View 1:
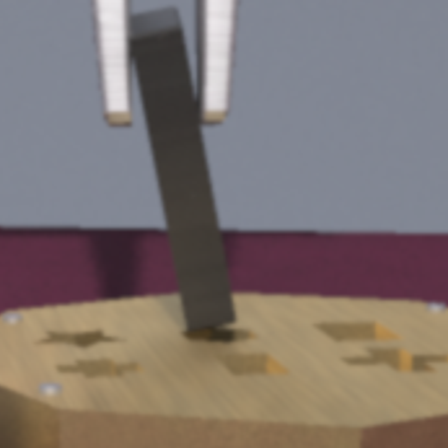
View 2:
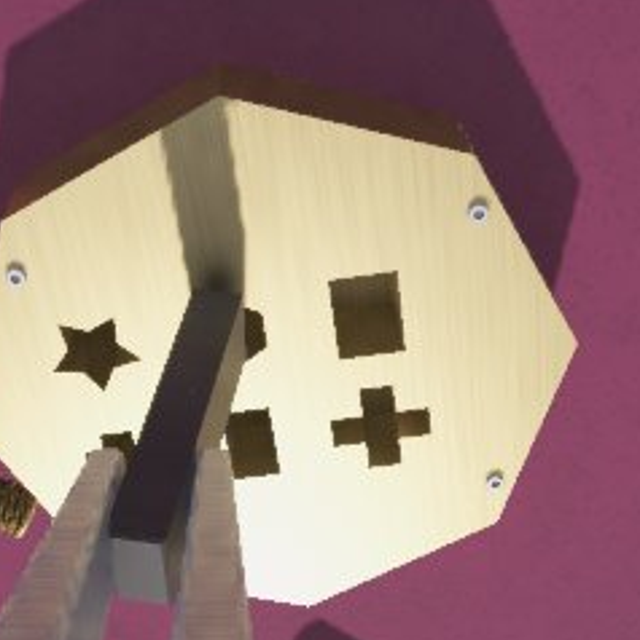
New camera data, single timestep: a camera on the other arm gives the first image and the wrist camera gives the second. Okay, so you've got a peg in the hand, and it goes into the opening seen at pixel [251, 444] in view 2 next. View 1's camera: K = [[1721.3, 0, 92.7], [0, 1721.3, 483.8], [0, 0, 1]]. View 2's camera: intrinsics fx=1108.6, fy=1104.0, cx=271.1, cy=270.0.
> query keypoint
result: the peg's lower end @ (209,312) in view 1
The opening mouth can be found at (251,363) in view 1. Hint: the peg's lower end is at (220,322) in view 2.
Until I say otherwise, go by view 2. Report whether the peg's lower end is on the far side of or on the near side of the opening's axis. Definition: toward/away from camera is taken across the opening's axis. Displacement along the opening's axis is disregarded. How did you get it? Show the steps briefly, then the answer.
View 2: leading end at (220,322), opening at (251,444)
View 1: leading end at (209,312), opening at (251,363)
Let g be the gap along the axis, d the offset away from view 2's camera, and s the offset to the right in view 2
s ≈ -6.4 mm
In view 2 it looks -23.8 mm out along the axis: 0.61 g + 0.79 d + 0.02 s = -23.8
In view 1 it looks 10.0 mm out along the axis: 0.98 g - 0.2 d + 0.01 s = 10.0
Solving: g = 3.6 mm, d = -32.7 mm
Answer: near side
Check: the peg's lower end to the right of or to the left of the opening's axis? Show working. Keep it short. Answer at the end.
Leading end at (220,322), opening at (251,444)
Gap along the axis ≈ 3.5 mm
Pushed straight in, it lands at (221,313)
Its miss has a component of 31.1 px left
Scale that way ≈ 4.87 px/mm
Offset = 31.1 / 4.87 = 6.4 mm
Answer: left
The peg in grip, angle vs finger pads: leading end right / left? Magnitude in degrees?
11° right
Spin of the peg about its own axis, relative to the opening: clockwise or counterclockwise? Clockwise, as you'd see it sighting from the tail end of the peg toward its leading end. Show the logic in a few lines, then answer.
Across its leading end, its midline runs from (199,319) to (241,324)
Matched to the opening, that would run from (200,321) to (241,322)
So it's rolled about 8° clockwise
Answer: clockwise
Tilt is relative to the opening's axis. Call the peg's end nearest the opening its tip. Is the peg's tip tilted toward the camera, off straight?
Yes.
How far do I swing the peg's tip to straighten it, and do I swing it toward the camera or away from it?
12°, away from the camera
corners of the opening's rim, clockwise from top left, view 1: (212,354), (267,353), (291,373), (233,375)
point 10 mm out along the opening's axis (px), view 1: (252,309)
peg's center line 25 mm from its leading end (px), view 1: (186,193)
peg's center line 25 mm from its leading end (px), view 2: (190,415)
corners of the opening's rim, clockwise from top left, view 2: (219,413), (269,407), (281,474), (233,480)
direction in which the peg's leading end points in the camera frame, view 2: [0.18, -0.63, 0.75]
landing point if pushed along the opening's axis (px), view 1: (208,329)
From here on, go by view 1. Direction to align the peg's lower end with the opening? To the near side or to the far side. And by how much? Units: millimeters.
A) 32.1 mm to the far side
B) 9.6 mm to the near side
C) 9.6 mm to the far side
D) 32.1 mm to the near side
D
